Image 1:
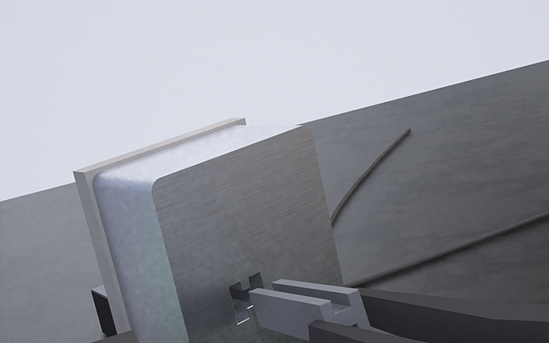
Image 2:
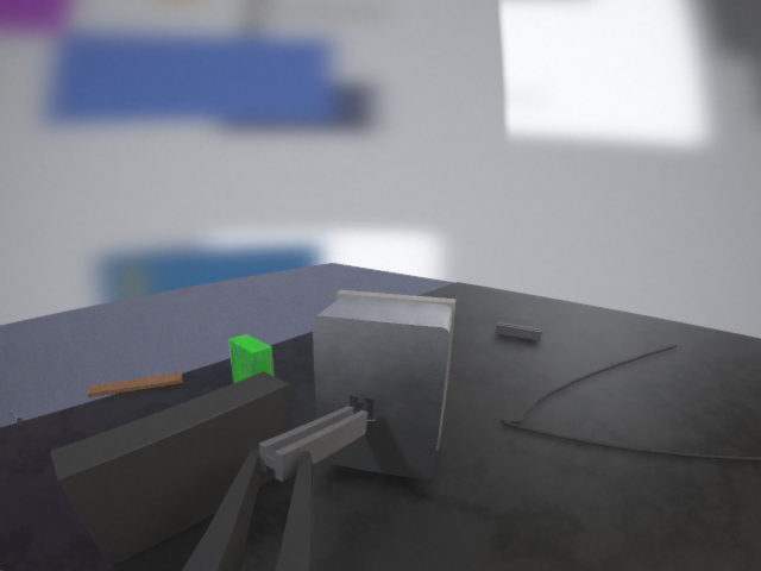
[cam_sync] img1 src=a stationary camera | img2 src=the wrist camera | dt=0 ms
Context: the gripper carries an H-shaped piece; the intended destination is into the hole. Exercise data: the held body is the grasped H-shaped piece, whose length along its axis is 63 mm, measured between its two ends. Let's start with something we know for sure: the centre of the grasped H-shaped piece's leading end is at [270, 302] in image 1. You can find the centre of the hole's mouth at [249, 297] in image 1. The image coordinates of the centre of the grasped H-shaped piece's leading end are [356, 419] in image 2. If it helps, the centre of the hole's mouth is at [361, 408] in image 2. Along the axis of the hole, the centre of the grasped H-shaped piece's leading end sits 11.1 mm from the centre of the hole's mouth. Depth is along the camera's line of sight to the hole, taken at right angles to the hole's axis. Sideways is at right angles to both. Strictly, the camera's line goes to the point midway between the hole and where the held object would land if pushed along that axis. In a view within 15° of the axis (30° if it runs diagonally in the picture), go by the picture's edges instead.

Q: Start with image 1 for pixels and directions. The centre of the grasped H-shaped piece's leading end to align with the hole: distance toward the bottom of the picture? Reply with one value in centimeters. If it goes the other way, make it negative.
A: 0.03
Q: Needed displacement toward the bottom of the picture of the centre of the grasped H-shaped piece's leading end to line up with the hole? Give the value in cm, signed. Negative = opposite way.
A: 0.03
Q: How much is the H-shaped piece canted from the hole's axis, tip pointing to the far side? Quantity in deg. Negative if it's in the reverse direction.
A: 20.4
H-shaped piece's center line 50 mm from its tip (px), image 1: [327, 314]
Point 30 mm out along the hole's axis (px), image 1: [305, 312]
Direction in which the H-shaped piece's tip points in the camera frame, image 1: [-0.33, 0.08, 0.94]
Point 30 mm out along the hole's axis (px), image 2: [344, 440]
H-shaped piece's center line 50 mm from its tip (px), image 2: [292, 452]
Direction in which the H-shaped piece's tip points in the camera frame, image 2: [0.49, 0.03, 0.87]
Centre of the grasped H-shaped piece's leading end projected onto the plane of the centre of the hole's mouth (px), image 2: [362, 408]
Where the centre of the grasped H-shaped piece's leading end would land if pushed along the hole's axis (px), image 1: [250, 297]
